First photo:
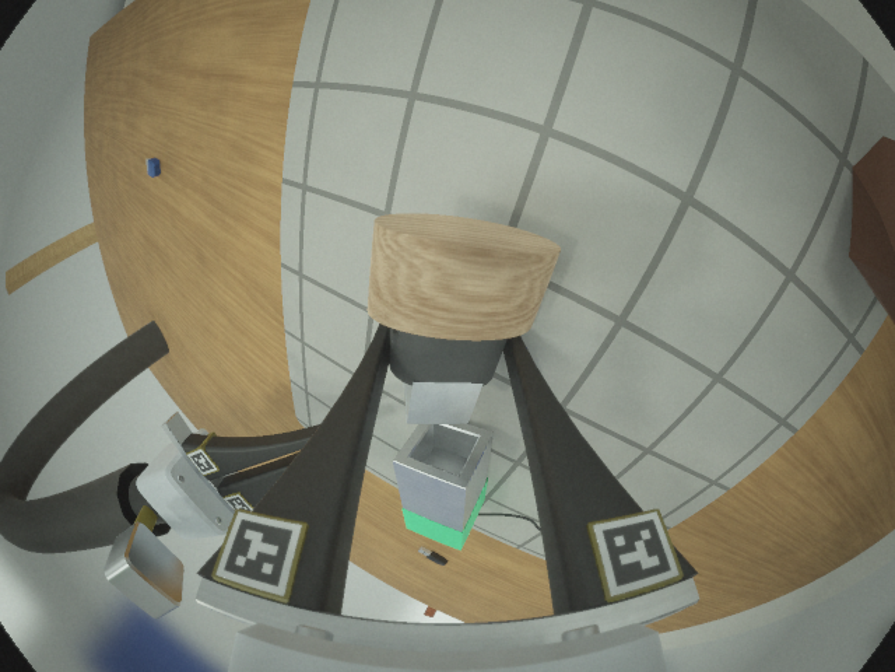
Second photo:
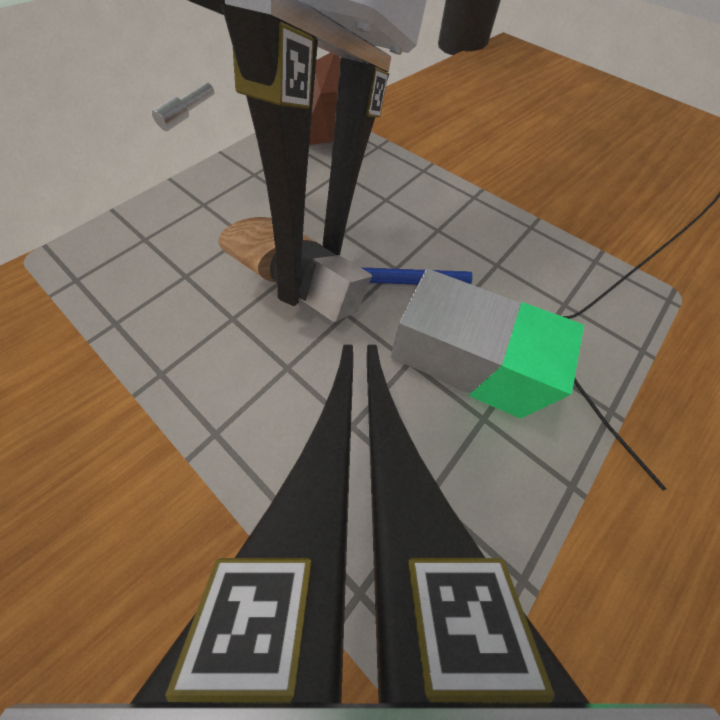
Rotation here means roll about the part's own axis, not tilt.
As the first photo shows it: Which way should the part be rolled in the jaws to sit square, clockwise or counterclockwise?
clockwise

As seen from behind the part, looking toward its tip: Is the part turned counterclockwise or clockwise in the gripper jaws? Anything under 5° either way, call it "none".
counterclockwise

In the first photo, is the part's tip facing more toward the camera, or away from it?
away

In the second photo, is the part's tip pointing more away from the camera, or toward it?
toward
